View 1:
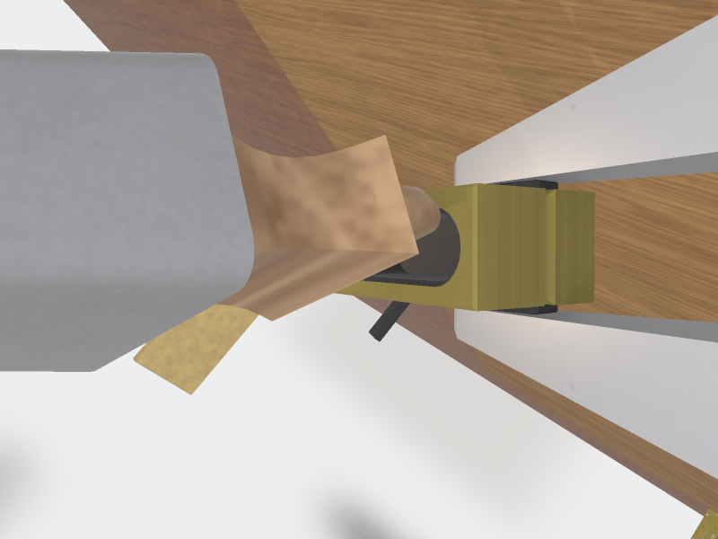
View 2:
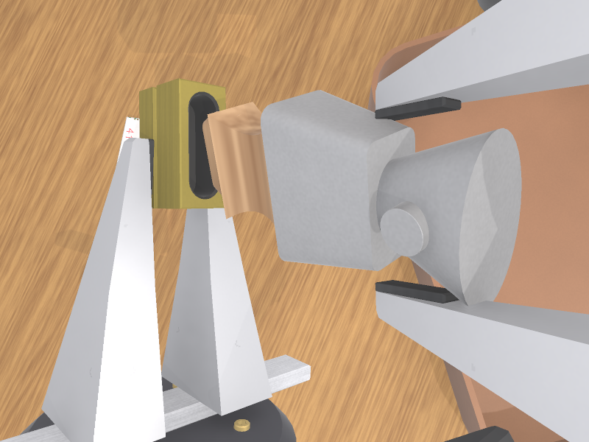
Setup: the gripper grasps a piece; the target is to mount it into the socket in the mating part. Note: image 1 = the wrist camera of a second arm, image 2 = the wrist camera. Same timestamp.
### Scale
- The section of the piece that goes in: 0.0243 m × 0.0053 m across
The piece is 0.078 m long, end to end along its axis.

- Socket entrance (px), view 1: (390, 247)
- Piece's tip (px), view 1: (385, 238)
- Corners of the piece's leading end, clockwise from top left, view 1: (335, 247), (433, 194), (443, 226), (342, 275)
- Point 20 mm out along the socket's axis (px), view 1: (257, 247)
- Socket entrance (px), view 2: (204, 145)
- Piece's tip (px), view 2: (214, 154)
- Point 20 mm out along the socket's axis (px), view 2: (251, 138)
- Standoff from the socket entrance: 2.7 mm
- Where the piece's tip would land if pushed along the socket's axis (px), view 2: (208, 155)
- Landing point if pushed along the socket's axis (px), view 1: (401, 238)

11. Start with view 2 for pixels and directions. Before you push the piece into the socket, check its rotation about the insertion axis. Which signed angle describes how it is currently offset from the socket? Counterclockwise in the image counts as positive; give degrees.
+20°

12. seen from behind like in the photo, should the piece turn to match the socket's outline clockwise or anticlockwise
clockwise

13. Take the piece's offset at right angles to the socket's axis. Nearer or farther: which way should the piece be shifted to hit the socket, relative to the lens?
Nearer

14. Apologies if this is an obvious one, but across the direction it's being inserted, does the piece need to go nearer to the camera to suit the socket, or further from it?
nearer

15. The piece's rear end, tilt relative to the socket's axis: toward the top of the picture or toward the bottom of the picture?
Down

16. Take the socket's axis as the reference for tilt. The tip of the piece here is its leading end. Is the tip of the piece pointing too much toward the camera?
No

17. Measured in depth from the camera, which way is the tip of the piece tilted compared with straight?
Away from the camera

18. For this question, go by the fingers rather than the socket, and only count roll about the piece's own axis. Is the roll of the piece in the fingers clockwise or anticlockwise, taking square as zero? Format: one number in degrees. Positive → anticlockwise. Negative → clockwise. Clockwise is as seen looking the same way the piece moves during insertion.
+20

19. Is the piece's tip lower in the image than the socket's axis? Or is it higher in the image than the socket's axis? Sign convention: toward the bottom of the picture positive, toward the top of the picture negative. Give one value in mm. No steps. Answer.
+2.7

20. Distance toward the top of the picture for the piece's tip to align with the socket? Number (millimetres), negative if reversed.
+2.7
